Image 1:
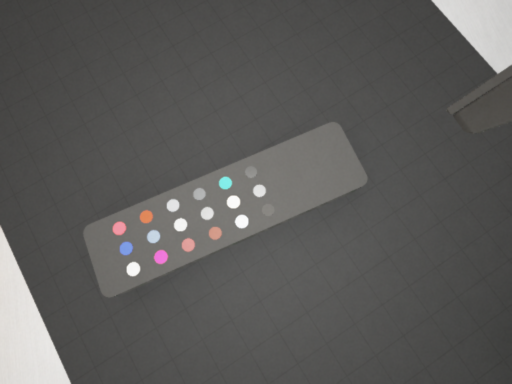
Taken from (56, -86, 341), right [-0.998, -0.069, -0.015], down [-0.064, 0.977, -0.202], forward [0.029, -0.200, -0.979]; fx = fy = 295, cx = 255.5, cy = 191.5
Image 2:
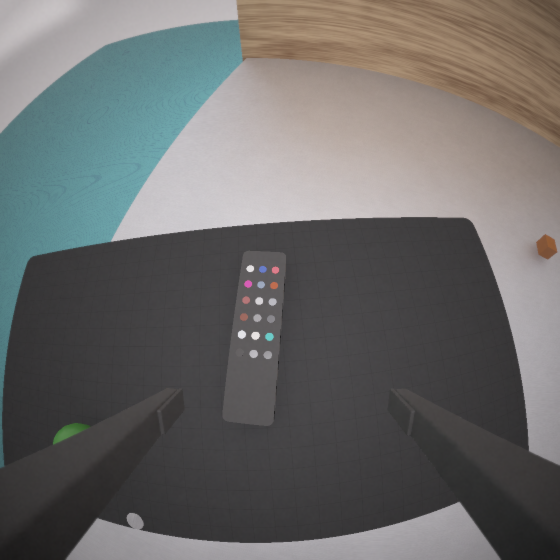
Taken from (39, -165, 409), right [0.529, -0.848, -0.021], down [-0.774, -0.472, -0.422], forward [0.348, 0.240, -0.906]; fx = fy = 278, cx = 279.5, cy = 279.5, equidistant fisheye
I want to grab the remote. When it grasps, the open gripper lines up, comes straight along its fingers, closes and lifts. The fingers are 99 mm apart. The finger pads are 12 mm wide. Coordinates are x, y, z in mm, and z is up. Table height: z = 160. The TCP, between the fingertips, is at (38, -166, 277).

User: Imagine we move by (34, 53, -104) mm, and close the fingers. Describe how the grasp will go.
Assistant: It's held firmly, and lifts cleanly.

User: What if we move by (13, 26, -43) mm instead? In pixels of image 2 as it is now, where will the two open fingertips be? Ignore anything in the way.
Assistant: (188, 361) and (340, 363)

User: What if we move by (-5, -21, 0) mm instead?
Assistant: (212, 432) and (416, 425)
